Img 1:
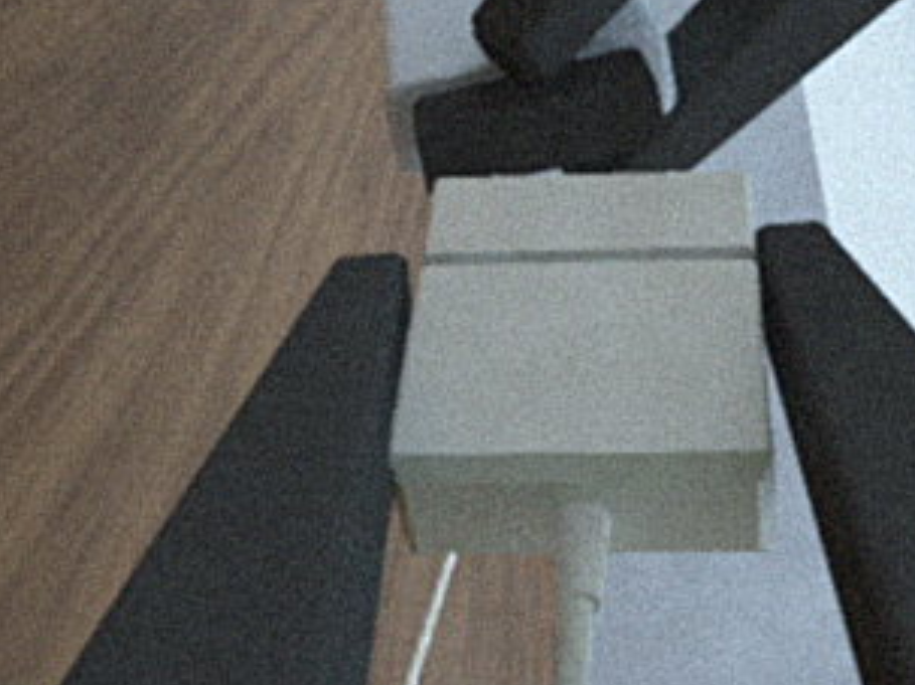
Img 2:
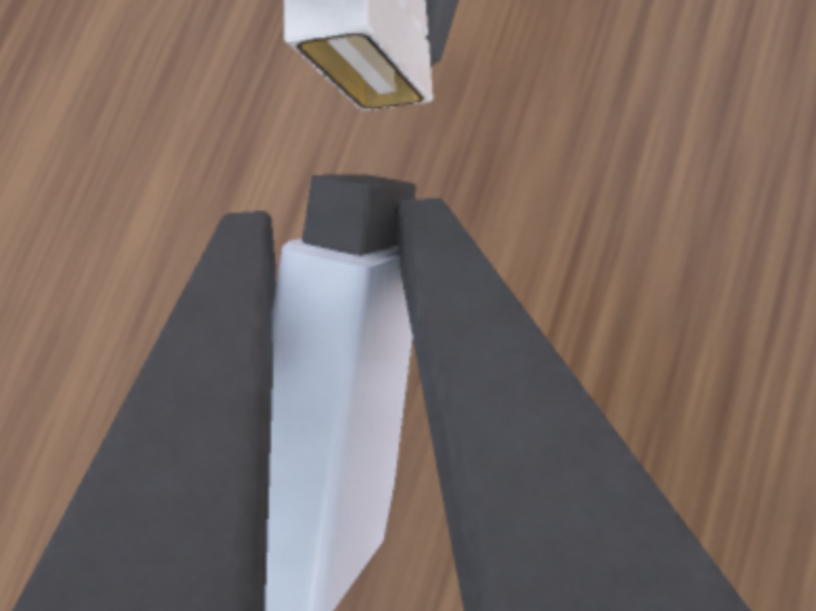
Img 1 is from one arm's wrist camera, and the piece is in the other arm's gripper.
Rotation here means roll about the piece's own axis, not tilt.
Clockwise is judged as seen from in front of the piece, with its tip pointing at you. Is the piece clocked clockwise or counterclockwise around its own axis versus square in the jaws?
clockwise
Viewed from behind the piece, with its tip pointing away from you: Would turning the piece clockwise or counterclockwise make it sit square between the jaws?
clockwise
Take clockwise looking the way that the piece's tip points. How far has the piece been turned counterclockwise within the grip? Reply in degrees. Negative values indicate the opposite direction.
18
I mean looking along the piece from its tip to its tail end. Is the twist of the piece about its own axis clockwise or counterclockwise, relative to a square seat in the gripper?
clockwise
